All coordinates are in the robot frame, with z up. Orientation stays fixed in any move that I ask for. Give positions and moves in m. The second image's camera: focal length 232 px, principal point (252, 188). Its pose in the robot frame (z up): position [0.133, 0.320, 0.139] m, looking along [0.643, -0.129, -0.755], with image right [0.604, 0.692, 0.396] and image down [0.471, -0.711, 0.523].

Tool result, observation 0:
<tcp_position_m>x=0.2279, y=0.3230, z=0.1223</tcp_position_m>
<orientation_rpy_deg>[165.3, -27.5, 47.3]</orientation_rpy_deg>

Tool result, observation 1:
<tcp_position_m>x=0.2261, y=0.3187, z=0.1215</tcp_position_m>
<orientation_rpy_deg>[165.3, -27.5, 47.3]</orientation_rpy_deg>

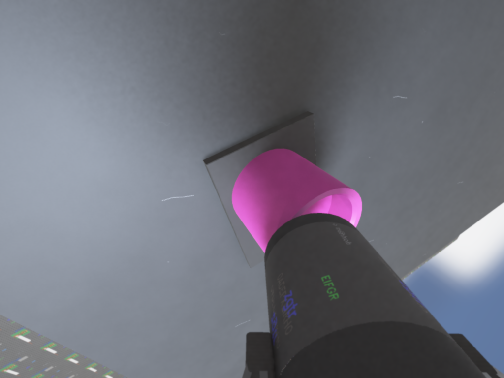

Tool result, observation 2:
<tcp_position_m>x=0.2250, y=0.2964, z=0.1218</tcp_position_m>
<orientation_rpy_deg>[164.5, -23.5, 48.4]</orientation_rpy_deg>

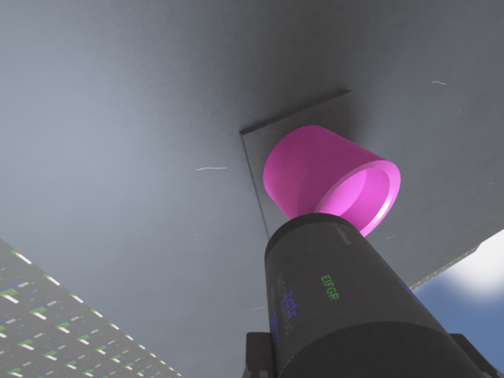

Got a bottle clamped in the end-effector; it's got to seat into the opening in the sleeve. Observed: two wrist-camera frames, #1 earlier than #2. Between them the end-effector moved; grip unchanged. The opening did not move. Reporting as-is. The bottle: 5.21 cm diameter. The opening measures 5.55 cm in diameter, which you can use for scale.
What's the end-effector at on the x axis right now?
0.2250
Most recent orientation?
[164.5, -23.5, 48.4]
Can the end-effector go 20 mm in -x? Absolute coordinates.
x=0.2050, y=0.2964, z=0.1218
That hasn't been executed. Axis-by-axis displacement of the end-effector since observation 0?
x=-0.0029, y=-0.0266, z=-0.0005
